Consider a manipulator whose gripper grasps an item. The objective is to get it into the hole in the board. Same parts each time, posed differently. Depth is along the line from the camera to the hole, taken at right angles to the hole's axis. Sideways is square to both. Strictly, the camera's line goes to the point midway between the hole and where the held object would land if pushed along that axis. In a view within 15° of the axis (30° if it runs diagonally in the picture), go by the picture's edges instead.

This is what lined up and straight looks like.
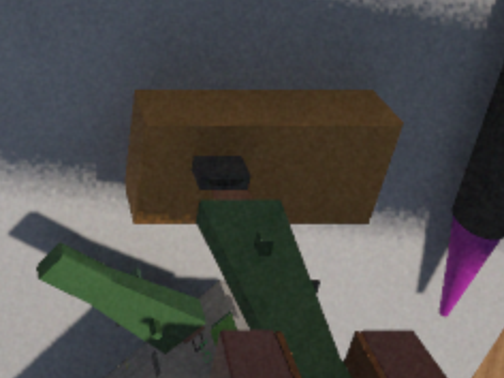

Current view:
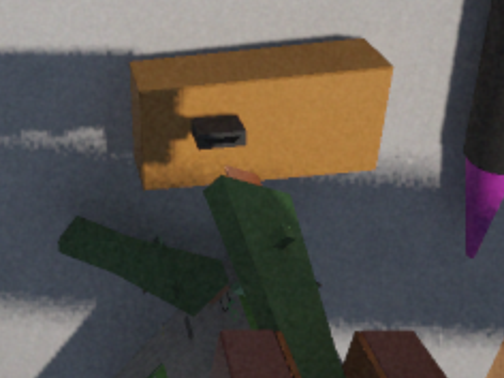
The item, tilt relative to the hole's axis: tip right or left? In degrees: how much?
6° right
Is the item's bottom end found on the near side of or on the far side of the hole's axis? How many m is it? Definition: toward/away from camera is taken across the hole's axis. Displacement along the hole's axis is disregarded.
0.0015 m to the near side

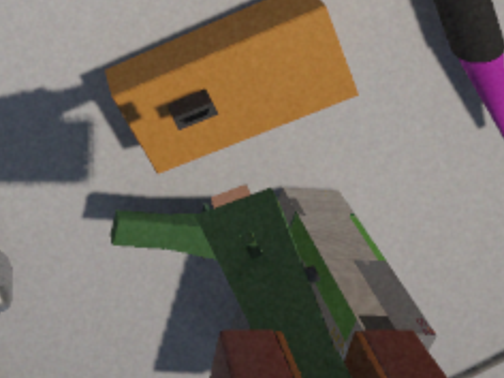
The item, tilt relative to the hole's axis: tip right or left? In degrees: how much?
0°
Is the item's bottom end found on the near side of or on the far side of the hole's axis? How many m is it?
0.0000 m

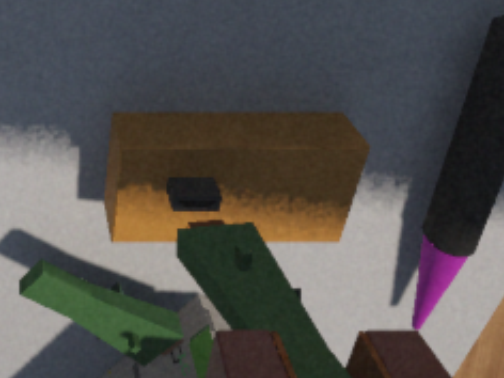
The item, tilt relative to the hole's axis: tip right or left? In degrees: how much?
11° left
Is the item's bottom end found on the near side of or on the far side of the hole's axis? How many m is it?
0.0000 m

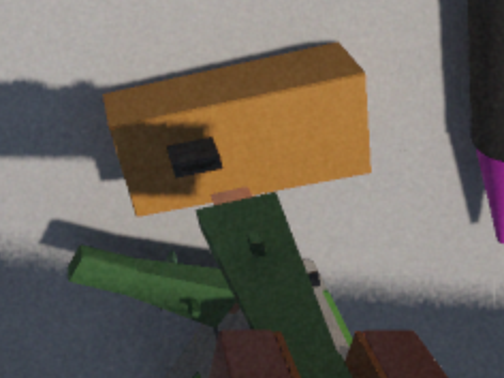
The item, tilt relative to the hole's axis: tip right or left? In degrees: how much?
2° left

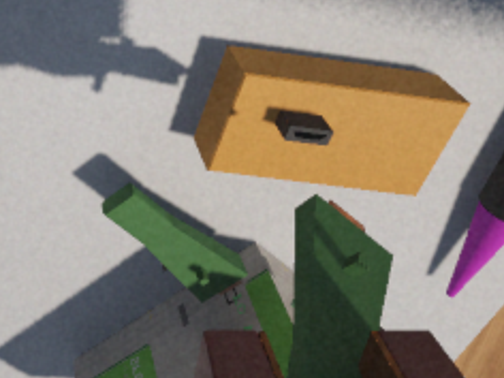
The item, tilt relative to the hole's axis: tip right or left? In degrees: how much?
25° right
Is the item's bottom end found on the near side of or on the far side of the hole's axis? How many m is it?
0.0009 m to the far side

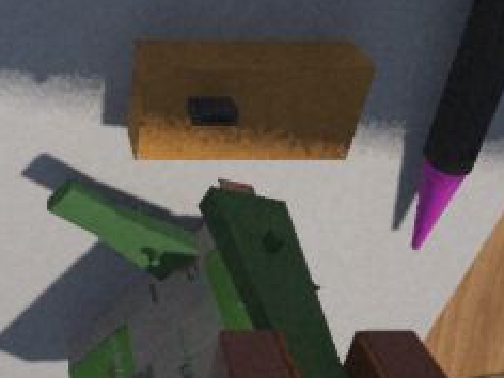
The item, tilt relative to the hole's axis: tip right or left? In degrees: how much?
2° right
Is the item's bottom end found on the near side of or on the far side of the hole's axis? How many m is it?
0.0024 m to the near side
